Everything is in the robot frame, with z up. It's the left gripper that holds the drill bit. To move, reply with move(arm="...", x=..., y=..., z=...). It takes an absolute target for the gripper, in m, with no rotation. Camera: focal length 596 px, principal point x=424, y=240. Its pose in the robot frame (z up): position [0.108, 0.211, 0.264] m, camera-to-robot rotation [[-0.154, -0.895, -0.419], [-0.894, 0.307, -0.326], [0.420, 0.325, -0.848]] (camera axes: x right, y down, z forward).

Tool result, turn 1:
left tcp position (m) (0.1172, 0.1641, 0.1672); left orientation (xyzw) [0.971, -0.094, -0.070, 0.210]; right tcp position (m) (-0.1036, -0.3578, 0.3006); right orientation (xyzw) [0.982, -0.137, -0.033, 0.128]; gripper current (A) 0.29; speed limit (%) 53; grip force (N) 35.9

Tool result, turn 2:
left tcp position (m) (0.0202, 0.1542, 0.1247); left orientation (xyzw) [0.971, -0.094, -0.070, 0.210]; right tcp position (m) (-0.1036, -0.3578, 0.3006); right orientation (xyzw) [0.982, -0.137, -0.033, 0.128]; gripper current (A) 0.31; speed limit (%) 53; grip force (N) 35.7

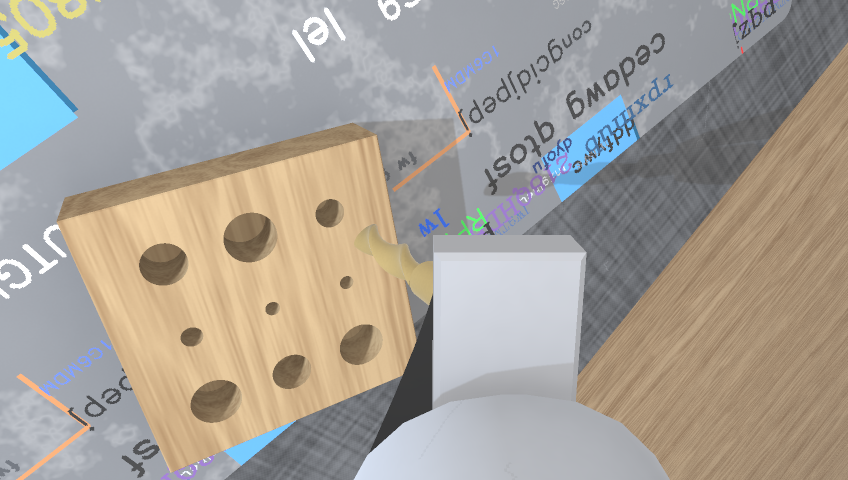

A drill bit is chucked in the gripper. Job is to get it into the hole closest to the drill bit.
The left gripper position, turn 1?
(0.1172, 0.1641, 0.1672)
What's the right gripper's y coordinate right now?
-0.3578 m
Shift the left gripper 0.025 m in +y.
move(arm="left", x=0.0202, y=0.1792, z=0.1247)
